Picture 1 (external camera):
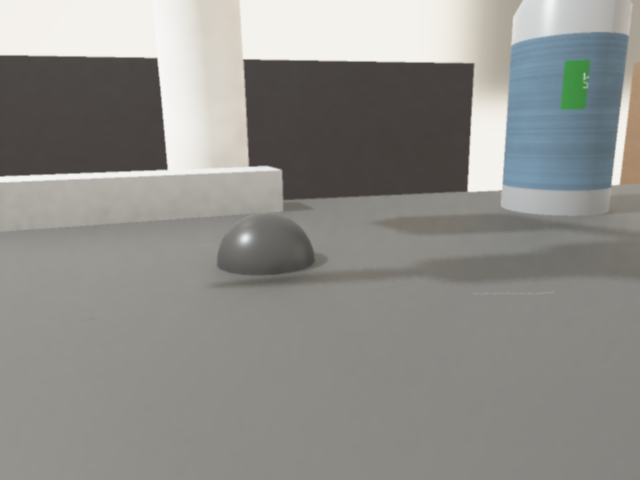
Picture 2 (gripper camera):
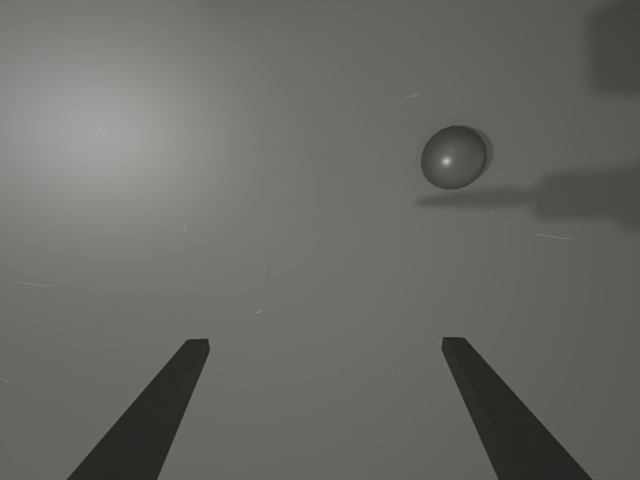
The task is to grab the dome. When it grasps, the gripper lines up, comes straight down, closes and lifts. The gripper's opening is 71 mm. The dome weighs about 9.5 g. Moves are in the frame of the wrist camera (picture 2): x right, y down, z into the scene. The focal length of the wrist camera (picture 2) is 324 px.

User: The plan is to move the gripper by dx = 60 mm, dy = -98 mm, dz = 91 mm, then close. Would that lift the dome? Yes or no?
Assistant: No

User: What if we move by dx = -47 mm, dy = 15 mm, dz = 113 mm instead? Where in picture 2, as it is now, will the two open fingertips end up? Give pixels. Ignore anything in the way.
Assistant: [197, 310] and [305, 310]

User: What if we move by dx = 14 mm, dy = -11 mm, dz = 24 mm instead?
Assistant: [267, 294] and [456, 292]

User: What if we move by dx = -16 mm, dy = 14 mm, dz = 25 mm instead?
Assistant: [191, 358] and [376, 357]

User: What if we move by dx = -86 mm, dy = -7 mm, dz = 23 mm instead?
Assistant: [4, 305] and [191, 303]

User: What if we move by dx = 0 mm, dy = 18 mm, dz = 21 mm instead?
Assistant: [228, 374] and [420, 373]

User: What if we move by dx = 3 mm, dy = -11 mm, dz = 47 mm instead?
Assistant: [250, 285] and [408, 284]

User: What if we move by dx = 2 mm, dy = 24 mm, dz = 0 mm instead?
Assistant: [214, 423] and [447, 422]

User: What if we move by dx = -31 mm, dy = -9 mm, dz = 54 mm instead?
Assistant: [182, 289] and [333, 287]
